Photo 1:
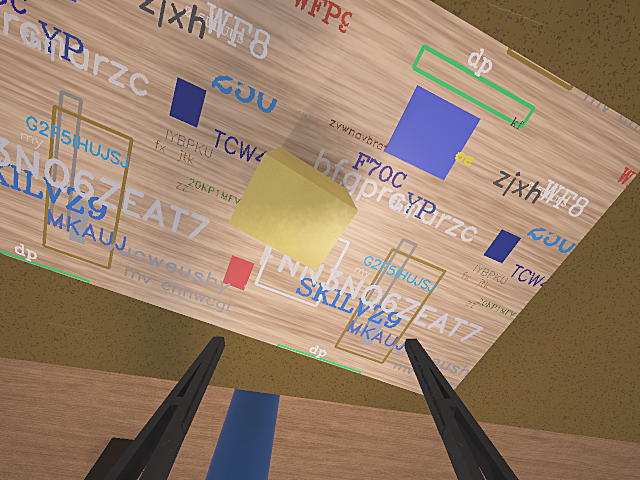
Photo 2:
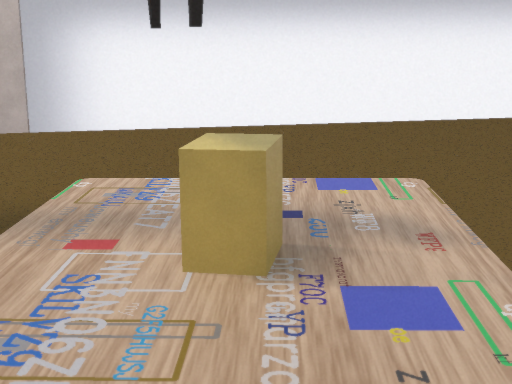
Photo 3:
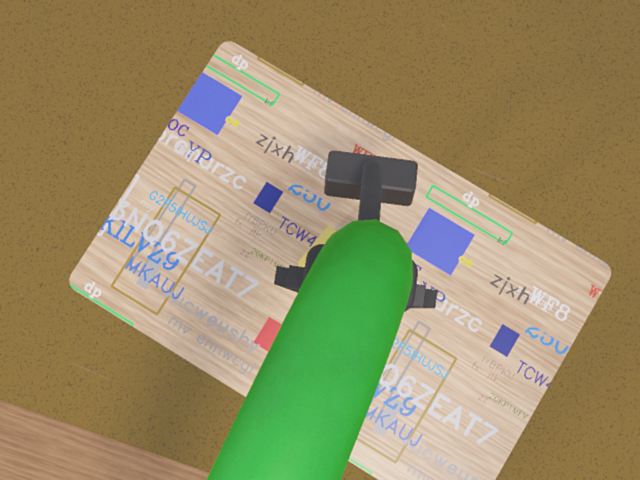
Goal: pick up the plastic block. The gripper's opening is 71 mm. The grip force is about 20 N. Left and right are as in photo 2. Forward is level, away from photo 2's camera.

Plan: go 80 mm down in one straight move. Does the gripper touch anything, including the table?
No.
